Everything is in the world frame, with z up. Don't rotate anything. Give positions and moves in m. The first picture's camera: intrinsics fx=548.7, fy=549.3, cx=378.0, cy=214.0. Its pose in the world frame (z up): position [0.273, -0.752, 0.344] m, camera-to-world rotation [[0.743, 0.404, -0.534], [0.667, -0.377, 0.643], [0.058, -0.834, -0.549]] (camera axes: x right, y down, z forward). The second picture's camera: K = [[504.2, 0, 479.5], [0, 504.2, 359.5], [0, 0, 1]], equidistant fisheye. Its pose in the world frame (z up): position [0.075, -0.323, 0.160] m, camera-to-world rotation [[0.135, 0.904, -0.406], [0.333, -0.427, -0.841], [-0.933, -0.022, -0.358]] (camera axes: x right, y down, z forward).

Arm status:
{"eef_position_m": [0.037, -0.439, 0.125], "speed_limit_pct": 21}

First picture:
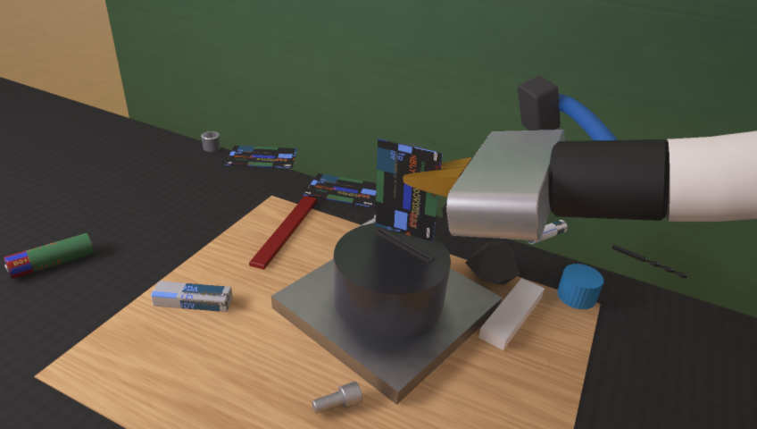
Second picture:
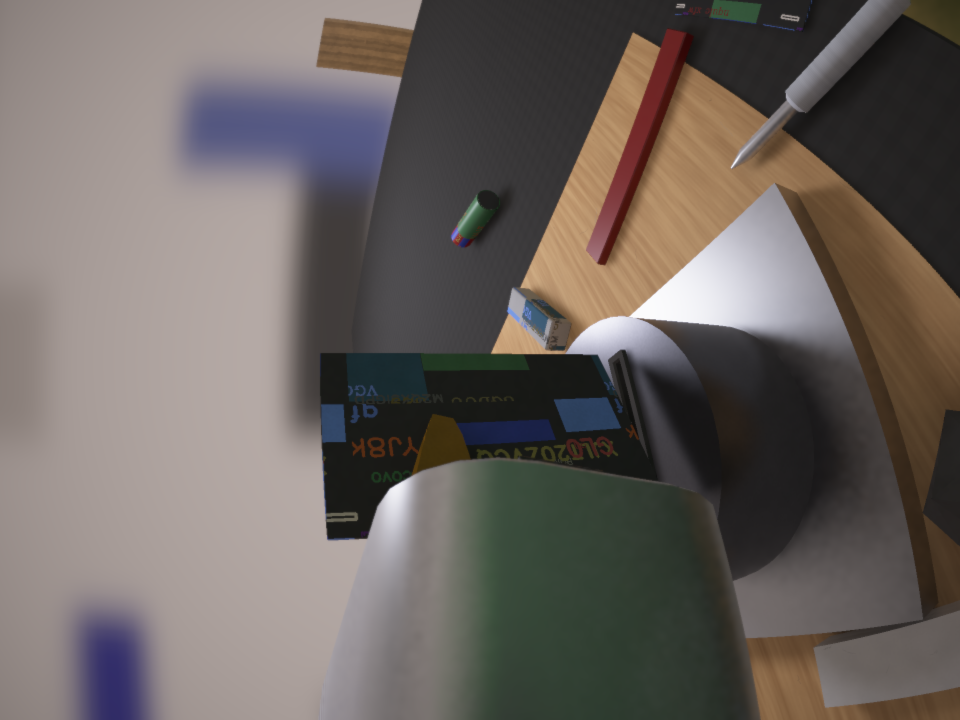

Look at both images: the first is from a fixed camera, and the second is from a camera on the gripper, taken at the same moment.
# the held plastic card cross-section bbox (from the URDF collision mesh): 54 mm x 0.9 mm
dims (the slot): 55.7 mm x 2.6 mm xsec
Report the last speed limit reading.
21%
